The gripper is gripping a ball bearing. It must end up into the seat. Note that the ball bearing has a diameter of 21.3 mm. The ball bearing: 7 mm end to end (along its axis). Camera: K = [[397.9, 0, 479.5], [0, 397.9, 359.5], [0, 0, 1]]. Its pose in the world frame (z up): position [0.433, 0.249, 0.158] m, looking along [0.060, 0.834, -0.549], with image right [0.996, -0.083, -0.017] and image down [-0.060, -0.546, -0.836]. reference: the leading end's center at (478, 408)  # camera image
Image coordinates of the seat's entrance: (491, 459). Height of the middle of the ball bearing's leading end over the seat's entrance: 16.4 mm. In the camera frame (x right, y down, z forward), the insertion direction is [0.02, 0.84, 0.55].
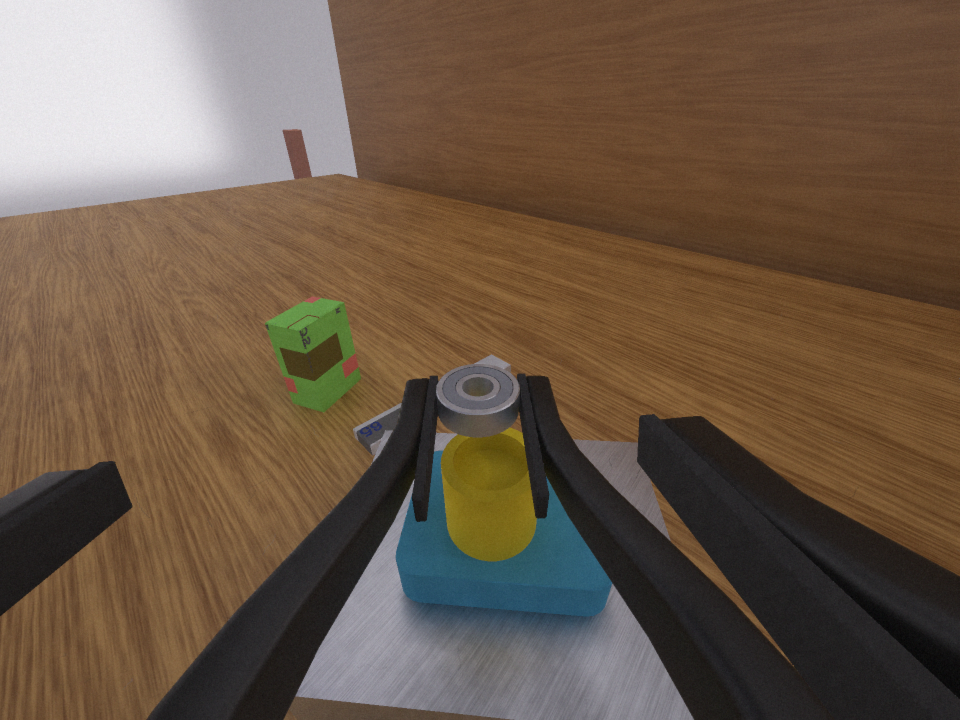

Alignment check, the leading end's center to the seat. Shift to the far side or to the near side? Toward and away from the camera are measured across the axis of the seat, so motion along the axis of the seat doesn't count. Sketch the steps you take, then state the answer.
Leading end at (478, 408), seat at (491, 459)
Gap along the axis ≈ 16.4 mm
Pushed straight in, it lands at (479, 452)
Its miss has a component of 6.6 px to the far side
Scale that way ≈ 2.64 px/mm
Offset = 6.6 / 2.64 = 2.5 mm
So: Near side
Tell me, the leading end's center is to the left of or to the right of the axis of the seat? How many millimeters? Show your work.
Leading end at (478, 408), seat at (491, 459)
Gap along the axis ≈ 16.4 mm
Pushed straight in, it lands at (479, 452)
Its miss has a component of 11.6 px left
Scale that way ≈ 3.52 px/mm
Offset = 11.6 / 3.52 = 3.3 mm
So: Left, 3.3 mm
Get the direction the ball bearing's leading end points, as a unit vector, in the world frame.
[0.00, 0.00, -1.00]
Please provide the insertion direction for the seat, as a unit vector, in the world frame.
[0.00, 0.00, -1.00]
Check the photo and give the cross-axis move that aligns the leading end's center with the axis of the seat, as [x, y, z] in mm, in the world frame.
[3.1, -2.8, 0.0]
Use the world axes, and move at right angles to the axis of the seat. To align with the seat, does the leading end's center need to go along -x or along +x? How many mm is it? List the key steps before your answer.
Move right ≈ 3.3 mm, along [1.00, -0.08, 0.00]
Move to the far side ≈ -2.5 mm, along [0.08, 1.00, 0.00]
x: 3.3 × 1.0 + -2.5 × 0.08 = 3.1 mm
So: +x, 3.1 mm
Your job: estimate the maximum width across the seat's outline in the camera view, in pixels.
77 px
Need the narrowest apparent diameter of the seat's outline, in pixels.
58 px
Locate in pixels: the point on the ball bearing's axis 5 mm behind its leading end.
(478, 393)
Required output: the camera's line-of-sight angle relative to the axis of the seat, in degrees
43°
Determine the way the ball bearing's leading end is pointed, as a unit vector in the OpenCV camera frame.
[0.02, 0.84, 0.55]
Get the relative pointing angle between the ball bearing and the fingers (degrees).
90°
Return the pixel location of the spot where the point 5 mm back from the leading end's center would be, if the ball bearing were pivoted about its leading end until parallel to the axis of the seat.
(478, 393)
